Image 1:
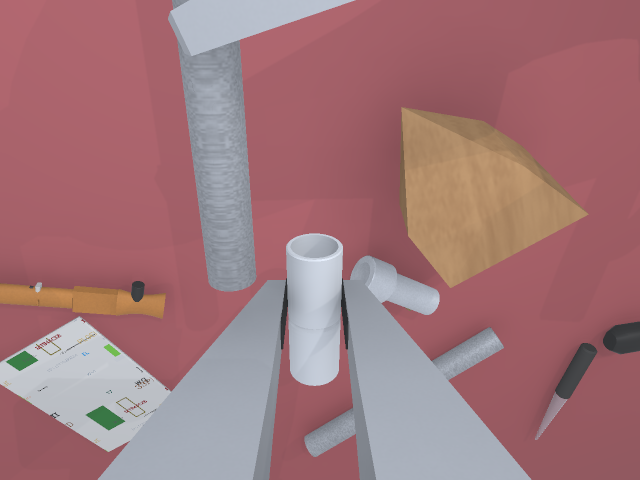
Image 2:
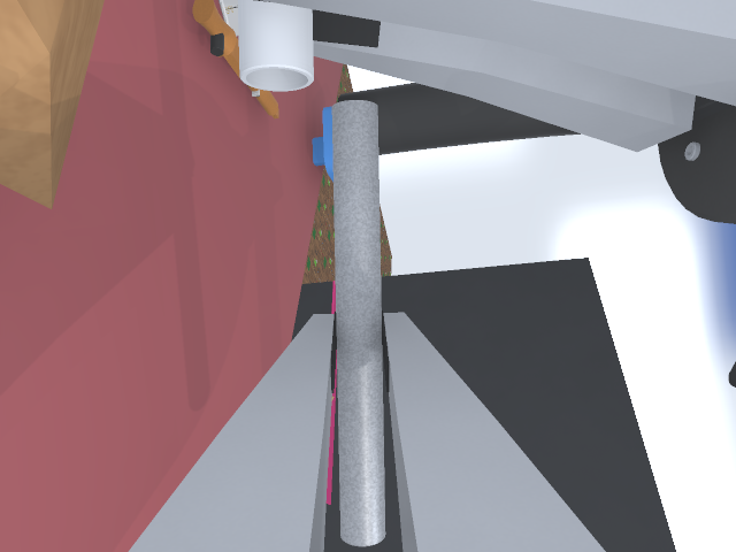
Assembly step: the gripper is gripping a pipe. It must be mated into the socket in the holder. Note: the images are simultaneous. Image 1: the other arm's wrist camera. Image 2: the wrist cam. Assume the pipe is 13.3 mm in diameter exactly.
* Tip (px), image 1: [232, 278]
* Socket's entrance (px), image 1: [314, 245]
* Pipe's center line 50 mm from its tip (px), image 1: [214, 94]
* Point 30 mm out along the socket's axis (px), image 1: [314, 153]
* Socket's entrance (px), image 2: [277, 79]
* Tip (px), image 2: [354, 107]
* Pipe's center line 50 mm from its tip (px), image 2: [358, 279]
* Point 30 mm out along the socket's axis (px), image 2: [280, 202]
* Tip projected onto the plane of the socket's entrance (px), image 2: [354, 106]
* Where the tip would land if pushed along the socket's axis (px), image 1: [232, 278]
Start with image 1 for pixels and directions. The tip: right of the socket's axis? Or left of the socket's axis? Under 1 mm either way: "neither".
Left
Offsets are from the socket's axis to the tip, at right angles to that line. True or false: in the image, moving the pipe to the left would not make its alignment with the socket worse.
False
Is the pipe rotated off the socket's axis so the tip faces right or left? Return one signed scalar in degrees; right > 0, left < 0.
0.0
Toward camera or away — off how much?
16.8 mm toward the camera.
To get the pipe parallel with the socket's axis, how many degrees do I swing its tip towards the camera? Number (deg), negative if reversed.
0.0
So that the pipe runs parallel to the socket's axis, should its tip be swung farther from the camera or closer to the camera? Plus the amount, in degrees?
0.0 deg
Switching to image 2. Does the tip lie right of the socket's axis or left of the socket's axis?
Right
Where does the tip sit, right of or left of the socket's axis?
Right
